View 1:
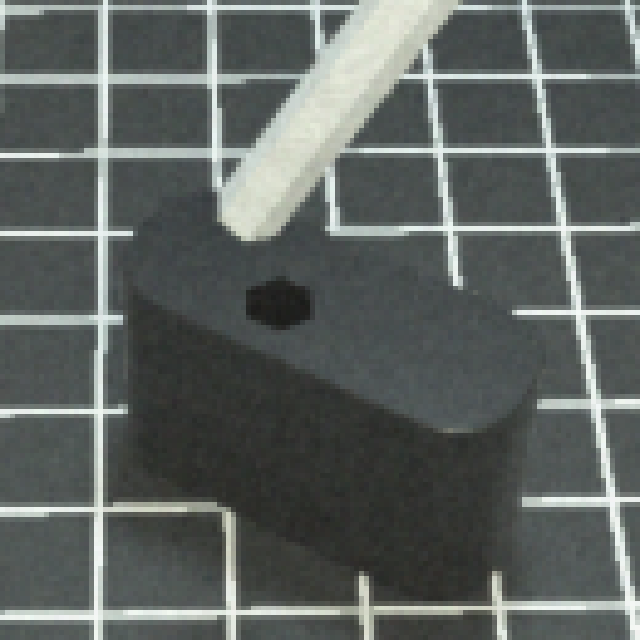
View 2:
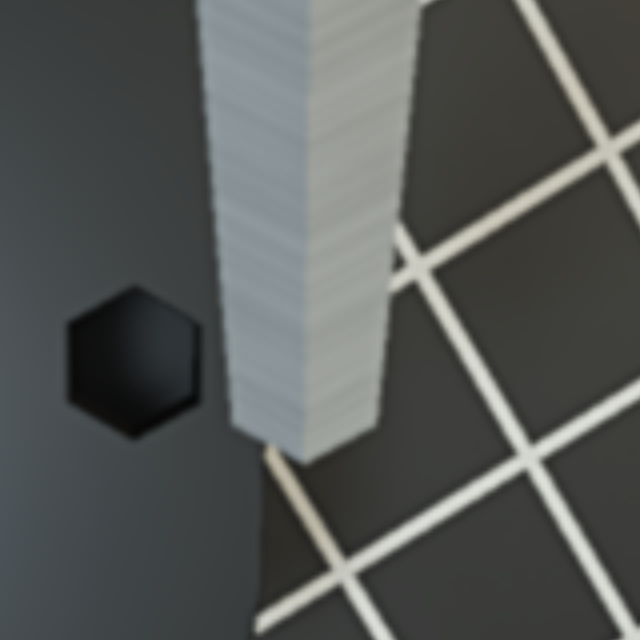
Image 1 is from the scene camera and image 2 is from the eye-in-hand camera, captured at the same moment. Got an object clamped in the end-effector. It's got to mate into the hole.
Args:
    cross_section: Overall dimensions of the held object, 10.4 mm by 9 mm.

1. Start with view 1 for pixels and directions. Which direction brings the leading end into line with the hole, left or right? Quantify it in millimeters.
5.4 mm right
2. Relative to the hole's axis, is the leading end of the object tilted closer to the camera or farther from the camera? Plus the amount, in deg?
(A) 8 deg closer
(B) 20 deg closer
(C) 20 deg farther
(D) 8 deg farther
D
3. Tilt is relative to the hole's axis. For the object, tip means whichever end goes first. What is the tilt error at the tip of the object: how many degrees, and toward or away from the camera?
8° away from the camera
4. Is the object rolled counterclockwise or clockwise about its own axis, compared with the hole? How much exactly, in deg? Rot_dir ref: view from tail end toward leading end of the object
0 deg
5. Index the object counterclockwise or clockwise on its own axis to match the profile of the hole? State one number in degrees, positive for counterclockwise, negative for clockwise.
0
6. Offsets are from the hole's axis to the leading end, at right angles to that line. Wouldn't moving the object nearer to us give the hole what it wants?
No
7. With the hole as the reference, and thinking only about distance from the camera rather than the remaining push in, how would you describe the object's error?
Closer to the camera than the target
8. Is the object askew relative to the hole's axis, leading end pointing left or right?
Left
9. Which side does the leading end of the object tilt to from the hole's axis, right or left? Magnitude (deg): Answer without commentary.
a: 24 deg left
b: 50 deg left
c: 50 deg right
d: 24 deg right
a
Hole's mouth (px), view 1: [280, 303]
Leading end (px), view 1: [247, 213]
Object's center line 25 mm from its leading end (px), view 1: [321, 116]
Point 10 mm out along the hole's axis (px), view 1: [281, 259]
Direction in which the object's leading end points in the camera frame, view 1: [-0.43, 0.52, 0.74]
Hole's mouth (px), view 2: [134, 363]
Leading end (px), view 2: [304, 386]
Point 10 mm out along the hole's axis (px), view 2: [134, 367]
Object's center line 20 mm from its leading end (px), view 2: [305, 243]
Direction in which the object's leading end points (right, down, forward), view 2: [0.00, 0.26, 0.97]
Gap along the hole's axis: 28.7 mm
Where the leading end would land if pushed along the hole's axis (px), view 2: [271, 370]
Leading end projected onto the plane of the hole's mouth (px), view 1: [244, 345]
